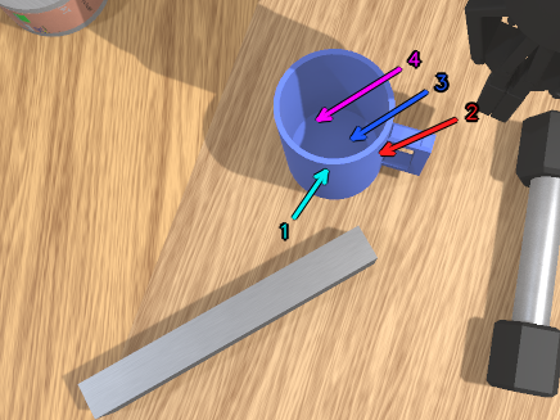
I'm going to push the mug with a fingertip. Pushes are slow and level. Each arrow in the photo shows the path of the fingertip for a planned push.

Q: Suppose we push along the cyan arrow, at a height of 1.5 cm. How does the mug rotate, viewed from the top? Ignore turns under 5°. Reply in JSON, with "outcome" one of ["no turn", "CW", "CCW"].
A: {"outcome": "no turn"}

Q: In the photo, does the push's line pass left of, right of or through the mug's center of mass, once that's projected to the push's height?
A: Through it

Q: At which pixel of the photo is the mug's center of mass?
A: (343, 137)

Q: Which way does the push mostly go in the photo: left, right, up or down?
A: up

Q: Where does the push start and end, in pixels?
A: From (294, 217) to (326, 171)
